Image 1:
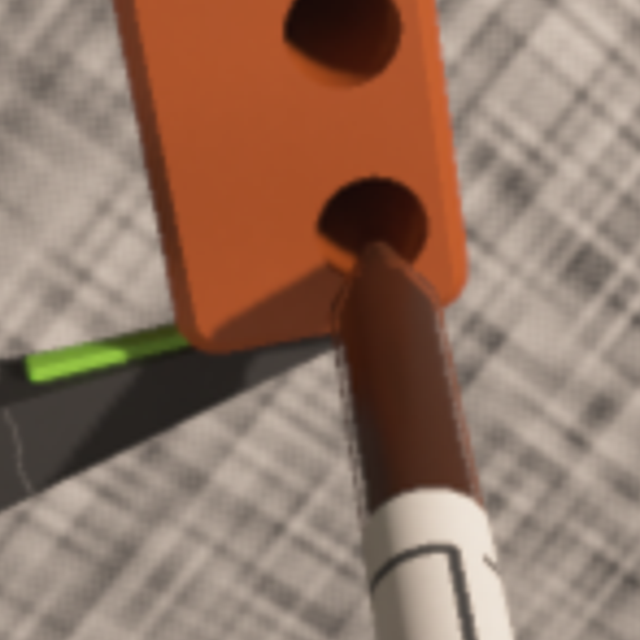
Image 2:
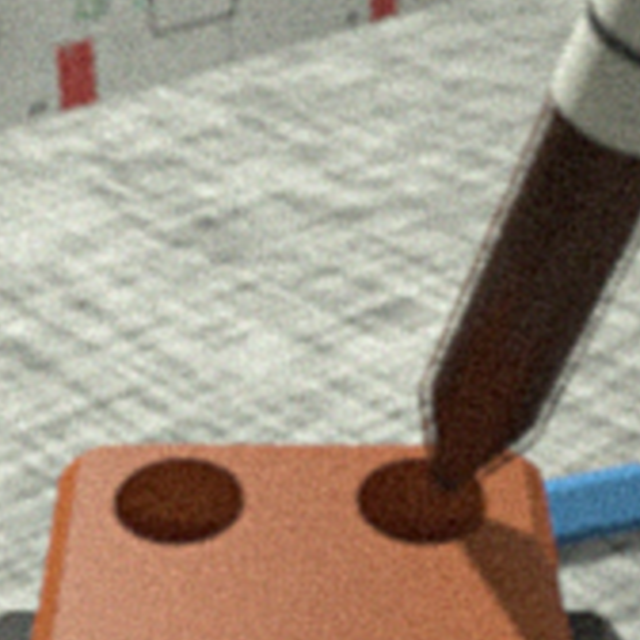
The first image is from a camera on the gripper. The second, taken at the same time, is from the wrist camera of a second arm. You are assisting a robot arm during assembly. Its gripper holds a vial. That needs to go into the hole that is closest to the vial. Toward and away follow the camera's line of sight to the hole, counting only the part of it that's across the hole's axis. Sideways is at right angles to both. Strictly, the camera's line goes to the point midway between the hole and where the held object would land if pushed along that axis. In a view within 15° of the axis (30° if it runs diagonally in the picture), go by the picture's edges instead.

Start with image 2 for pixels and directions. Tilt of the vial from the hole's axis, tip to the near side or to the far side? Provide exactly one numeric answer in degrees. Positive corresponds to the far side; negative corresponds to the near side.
3

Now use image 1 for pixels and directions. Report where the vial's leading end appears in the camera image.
(374, 251)

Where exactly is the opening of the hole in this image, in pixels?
(372, 230)

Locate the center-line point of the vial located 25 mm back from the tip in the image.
(404, 418)

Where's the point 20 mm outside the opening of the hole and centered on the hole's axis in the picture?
(406, 305)

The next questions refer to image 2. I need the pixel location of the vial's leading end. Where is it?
(442, 487)

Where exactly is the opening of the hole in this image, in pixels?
(421, 500)

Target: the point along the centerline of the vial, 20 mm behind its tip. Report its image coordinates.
(525, 315)

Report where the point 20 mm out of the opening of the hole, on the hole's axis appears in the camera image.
(432, 310)

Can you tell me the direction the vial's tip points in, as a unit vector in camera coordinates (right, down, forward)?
[-0.27, 0.72, 0.64]

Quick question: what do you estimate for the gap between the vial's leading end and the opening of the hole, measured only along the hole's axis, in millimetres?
1.7

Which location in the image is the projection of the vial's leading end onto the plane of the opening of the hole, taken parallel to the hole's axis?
(441, 502)

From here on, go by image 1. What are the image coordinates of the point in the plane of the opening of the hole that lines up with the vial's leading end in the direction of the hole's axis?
(372, 245)

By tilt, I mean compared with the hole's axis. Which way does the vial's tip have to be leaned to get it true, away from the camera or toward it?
Away

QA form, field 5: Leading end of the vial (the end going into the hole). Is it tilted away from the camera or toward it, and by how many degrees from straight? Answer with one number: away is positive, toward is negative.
-14°

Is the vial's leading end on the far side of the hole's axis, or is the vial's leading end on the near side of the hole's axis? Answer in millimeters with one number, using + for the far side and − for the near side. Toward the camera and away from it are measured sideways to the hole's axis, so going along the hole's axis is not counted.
1.6

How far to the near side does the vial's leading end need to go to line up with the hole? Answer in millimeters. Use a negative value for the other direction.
1.6
